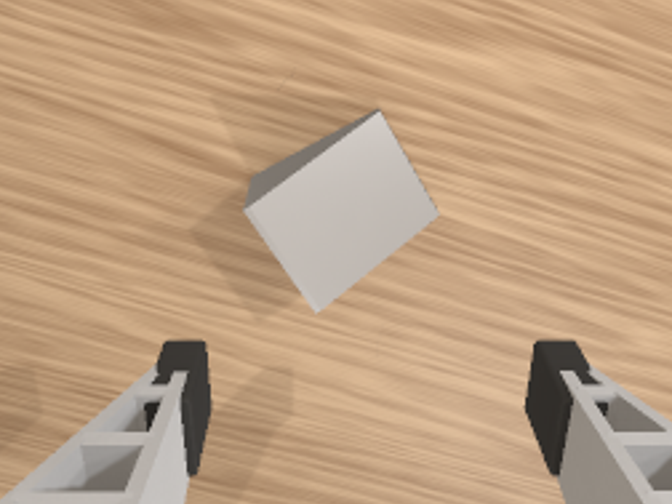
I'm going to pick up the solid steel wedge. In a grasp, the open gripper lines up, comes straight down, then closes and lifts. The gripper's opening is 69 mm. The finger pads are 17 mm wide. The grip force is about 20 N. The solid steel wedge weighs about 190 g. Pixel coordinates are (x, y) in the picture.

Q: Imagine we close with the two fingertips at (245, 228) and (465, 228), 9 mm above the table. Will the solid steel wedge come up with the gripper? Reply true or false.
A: false
